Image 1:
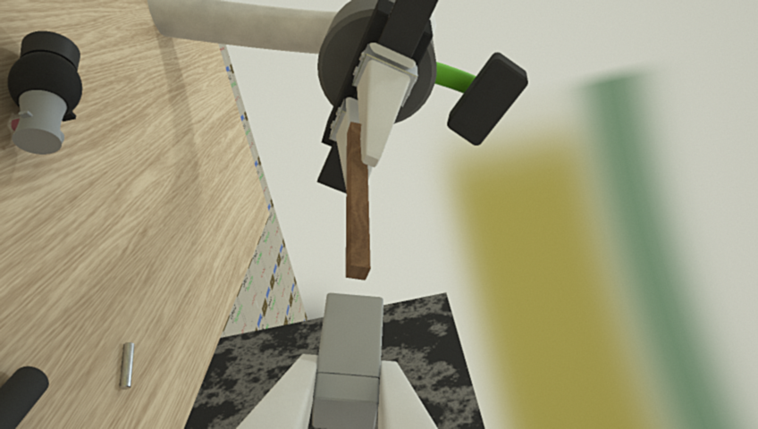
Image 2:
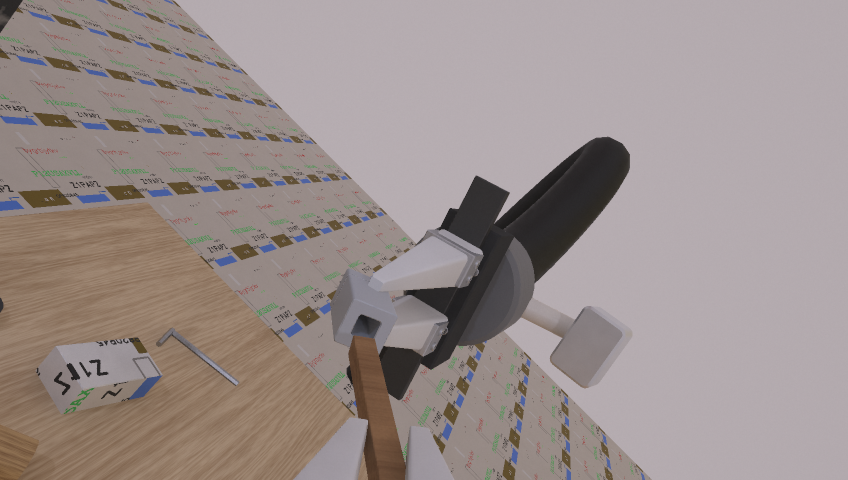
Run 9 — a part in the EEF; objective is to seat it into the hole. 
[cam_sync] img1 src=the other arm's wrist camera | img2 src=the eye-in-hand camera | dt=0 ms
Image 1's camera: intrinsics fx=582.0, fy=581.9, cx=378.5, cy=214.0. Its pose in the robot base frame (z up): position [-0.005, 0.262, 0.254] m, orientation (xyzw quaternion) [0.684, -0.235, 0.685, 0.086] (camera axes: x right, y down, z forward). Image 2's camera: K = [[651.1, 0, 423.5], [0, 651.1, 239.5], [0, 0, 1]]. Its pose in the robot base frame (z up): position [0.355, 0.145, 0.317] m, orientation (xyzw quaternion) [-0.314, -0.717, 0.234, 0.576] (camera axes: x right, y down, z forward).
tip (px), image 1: (358, 273)
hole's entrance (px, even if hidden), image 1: (353, 311)
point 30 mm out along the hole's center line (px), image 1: (360, 240)
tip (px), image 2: (361, 346)
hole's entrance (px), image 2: (365, 328)
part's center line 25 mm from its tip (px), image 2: (370, 391)
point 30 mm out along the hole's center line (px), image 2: (374, 367)
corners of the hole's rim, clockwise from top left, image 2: (360, 314), (381, 322), (371, 343), (350, 334)
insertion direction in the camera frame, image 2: [-0.17, -0.26, 0.95]
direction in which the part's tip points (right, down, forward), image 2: [-0.19, -0.35, 0.92]
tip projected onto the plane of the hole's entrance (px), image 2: (357, 324)
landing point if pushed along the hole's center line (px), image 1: (354, 317)

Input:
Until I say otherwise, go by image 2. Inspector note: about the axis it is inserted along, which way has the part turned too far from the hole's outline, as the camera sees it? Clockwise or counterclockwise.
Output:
counterclockwise

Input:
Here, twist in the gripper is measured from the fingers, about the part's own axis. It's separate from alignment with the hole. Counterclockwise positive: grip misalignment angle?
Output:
-9°

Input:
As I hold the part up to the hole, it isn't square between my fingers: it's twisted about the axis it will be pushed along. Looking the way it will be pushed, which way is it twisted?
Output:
Clockwise

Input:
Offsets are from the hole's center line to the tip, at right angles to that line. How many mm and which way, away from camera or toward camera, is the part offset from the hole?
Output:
2 mm toward the camera.

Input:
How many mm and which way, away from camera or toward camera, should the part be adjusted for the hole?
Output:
2 mm away from the camera.

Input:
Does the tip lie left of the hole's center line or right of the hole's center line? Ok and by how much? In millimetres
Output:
3 mm left

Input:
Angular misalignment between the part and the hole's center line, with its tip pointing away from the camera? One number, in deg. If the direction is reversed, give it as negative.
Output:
-6

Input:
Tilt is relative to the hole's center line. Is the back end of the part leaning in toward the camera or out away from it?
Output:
away
